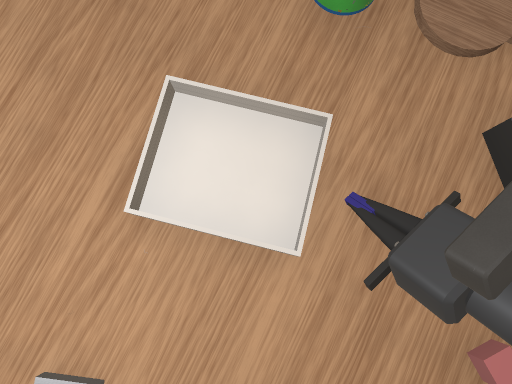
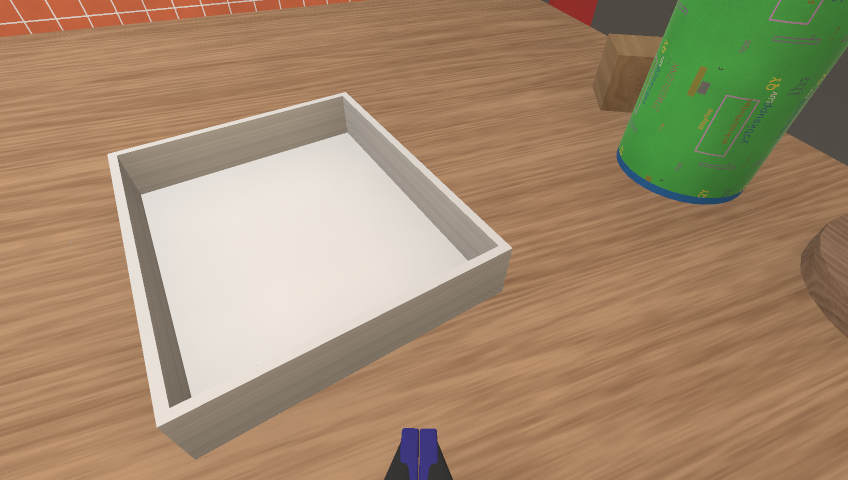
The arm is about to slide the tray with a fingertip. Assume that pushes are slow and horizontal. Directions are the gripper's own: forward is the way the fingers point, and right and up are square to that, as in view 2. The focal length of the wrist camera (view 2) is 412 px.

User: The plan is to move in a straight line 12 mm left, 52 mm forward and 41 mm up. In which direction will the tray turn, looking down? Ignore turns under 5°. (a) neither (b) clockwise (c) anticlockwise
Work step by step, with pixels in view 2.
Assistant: The push goes from (419, 440) to (394, 285).
In view 2, it goes mostly up.
The center of mass is at (296, 227). Projected to the push's height, it's at (298, 233).
The push's line passes right of the center of mass.
Pushing up, right of the center of mass, turns it counterclockwise.
Answer: c
